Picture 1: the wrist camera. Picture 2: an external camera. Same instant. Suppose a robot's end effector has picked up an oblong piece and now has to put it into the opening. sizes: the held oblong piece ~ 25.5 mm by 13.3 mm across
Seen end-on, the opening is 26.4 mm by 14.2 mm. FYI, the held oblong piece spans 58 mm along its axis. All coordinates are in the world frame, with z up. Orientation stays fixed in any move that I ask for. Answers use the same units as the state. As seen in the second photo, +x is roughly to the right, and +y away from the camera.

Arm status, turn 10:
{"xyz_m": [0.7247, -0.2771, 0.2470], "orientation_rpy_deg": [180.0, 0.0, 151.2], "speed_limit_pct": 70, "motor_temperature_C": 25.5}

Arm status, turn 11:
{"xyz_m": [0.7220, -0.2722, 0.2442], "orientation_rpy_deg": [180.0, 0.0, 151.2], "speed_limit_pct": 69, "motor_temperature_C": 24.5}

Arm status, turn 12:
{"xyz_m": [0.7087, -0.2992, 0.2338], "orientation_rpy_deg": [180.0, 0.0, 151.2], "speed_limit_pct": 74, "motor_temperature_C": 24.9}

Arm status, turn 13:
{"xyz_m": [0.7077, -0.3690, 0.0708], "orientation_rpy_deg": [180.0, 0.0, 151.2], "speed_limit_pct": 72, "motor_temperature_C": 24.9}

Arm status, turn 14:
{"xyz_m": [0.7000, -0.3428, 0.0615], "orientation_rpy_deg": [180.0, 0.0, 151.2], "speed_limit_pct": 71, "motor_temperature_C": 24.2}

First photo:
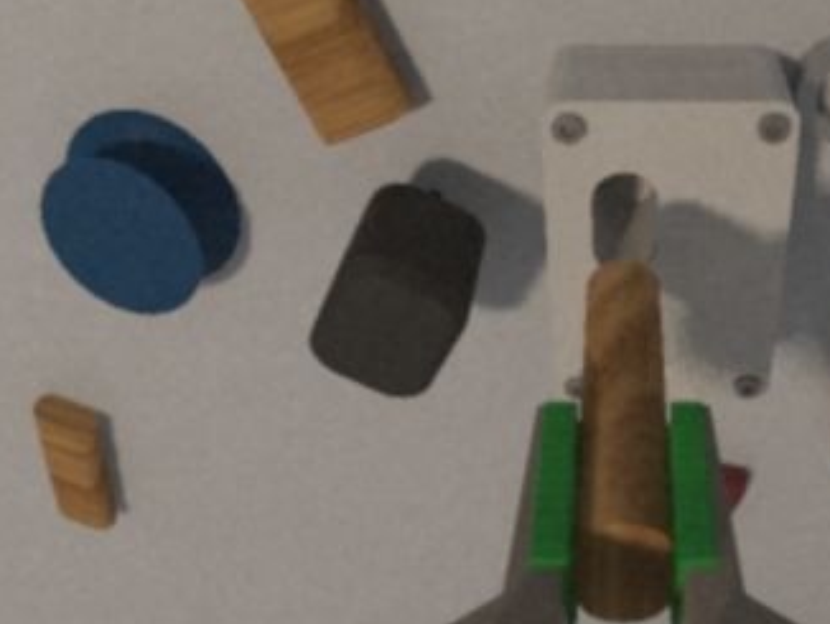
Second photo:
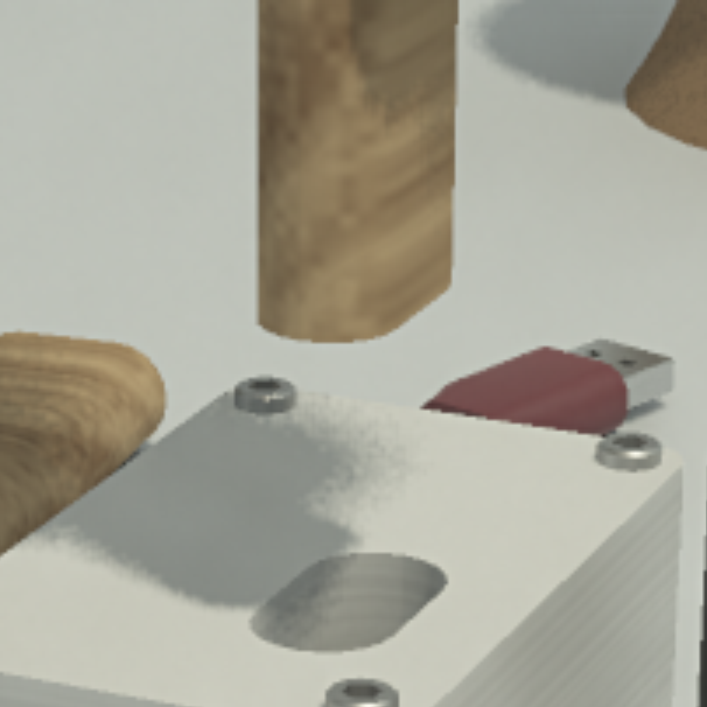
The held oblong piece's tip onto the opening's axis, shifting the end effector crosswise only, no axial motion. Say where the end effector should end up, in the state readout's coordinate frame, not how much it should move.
[0.6999, -0.3424, 0.0615]

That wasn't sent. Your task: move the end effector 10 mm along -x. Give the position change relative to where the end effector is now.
[-0.0100, 0.0000, 0.0000]
